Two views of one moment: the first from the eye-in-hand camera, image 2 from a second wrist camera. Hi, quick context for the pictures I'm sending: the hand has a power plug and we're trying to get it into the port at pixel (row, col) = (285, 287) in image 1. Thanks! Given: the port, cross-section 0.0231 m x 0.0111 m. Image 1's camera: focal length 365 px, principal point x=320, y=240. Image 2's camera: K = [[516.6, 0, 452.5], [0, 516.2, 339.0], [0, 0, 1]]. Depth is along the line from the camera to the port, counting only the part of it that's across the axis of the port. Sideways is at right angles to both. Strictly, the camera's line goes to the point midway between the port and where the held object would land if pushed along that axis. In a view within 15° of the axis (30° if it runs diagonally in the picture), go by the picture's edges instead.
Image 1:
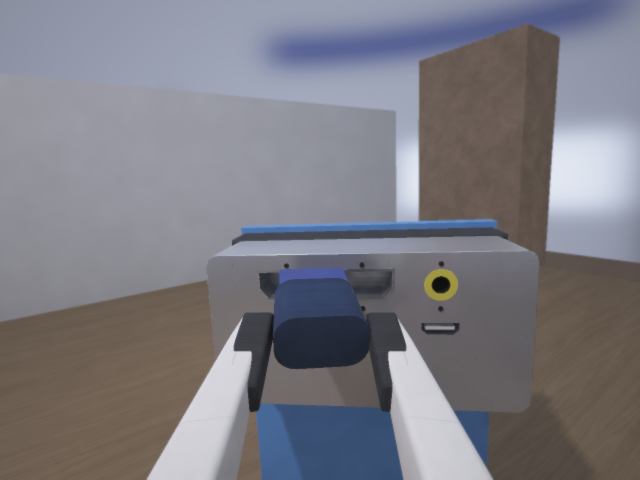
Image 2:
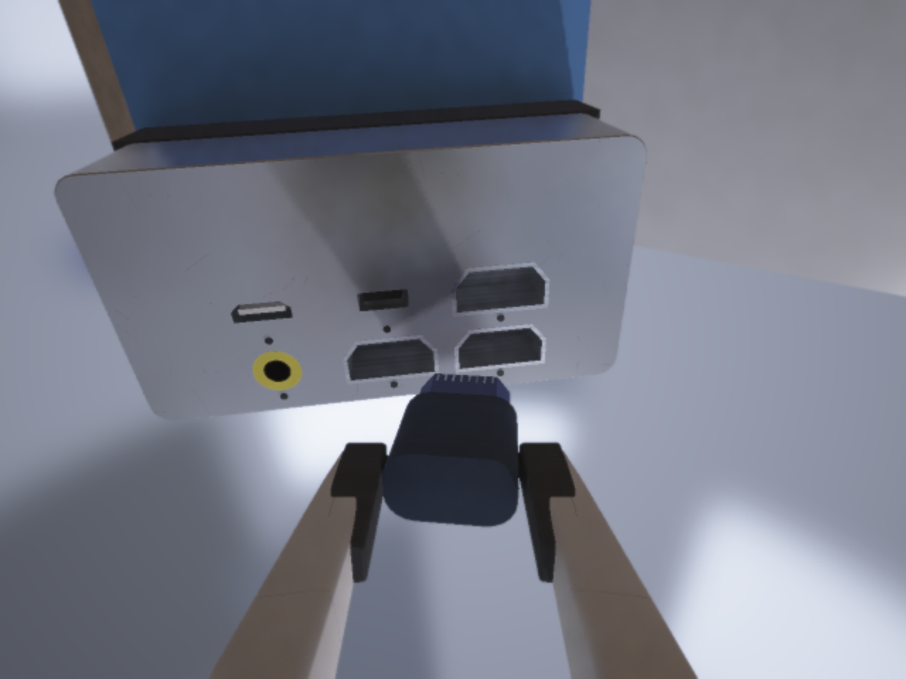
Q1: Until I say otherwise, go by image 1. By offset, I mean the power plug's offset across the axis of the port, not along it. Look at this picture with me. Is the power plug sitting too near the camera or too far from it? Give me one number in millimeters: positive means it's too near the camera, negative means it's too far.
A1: +10.5 mm
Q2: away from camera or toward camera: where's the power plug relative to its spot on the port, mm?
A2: toward camera, 10.5 mm
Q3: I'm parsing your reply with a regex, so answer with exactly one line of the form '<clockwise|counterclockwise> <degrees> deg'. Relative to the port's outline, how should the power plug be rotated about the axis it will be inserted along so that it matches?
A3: counterclockwise 3.2 deg
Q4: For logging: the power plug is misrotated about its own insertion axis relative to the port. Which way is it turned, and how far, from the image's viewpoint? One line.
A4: clockwise 3.2 degrees
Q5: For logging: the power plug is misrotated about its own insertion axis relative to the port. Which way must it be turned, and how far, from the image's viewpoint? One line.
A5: counterclockwise 3.2 degrees
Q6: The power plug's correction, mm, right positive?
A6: -6.9 mm
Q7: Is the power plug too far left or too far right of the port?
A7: right
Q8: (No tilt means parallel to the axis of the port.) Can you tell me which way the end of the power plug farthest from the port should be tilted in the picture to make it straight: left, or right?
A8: Left
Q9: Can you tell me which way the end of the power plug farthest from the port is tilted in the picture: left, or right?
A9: Right
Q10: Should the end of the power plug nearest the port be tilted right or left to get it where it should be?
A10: right
